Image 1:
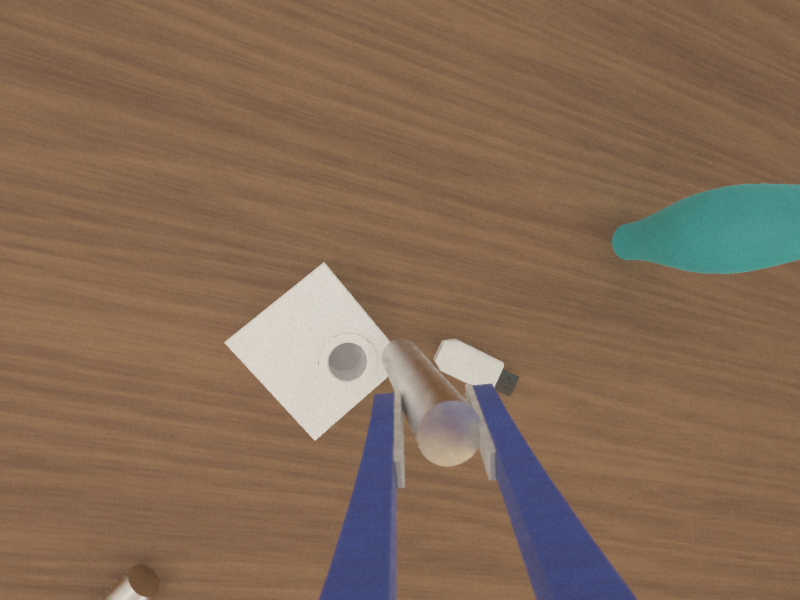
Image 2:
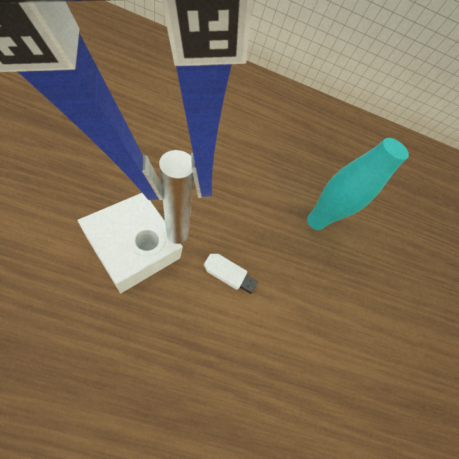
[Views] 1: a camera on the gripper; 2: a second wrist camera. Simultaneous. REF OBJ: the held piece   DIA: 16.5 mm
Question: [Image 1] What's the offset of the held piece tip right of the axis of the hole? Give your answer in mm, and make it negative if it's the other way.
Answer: 22
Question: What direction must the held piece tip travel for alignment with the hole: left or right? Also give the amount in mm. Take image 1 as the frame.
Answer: left, 22 mm
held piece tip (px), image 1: (400, 357)
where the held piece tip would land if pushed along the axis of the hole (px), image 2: (176, 239)
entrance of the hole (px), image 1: (348, 362)
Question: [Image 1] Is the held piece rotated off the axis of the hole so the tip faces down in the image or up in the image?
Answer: up
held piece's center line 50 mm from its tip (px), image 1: (424, 394)
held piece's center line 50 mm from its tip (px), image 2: (177, 197)
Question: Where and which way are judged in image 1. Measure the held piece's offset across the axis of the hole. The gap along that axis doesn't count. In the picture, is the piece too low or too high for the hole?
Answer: It's too high in the picture.
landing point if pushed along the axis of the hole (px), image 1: (395, 353)
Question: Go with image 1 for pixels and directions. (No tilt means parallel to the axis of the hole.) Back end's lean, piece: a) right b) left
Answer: b
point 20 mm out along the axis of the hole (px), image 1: (353, 371)
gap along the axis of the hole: 11 mm
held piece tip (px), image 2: (177, 233)
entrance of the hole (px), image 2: (147, 239)
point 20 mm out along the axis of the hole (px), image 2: (146, 227)
